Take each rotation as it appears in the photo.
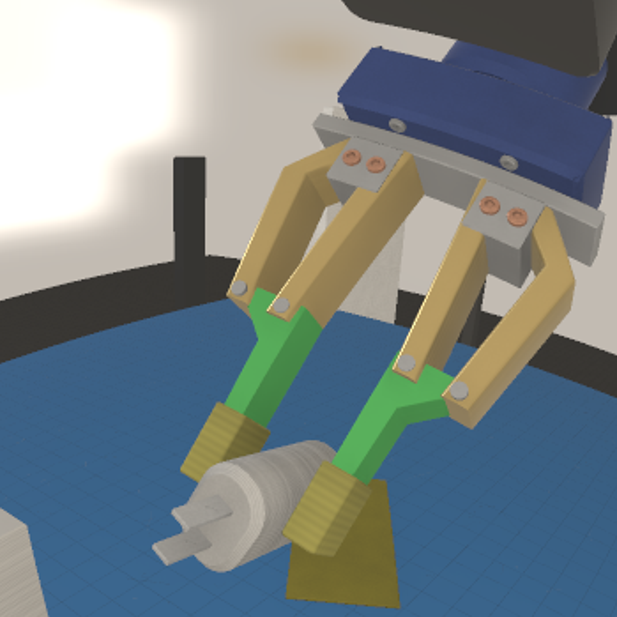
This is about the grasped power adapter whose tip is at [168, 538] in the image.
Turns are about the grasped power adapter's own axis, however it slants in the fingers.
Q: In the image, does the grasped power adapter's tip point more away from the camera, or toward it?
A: toward

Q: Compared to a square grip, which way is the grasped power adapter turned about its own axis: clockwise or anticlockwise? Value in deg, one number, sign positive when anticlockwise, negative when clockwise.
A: -15.2
